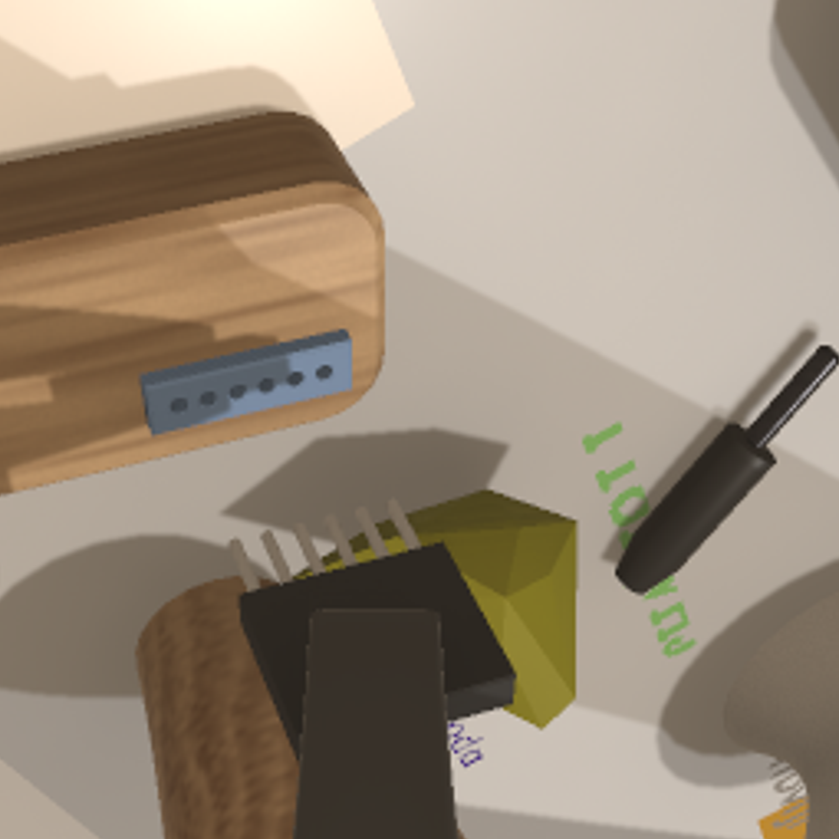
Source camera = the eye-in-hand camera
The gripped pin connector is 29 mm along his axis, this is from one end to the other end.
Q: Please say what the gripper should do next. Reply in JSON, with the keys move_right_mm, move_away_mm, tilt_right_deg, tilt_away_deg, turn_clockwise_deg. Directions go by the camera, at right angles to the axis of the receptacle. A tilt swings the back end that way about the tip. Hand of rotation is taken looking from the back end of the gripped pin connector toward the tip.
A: {"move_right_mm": 0.3, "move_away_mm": 0.1, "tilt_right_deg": 0, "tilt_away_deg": 0, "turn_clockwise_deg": 0}
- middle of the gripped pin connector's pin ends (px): [314, 523]
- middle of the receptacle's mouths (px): [252, 389]
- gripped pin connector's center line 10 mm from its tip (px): [344, 587]
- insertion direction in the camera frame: [-0.34, -0.75, 0.57]
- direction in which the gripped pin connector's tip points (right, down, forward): [-0.34, -0.75, 0.57]
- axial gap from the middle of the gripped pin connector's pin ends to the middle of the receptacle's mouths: 23.4 mm
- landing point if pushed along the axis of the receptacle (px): [250, 390]
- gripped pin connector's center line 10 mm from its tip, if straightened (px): [344, 587]
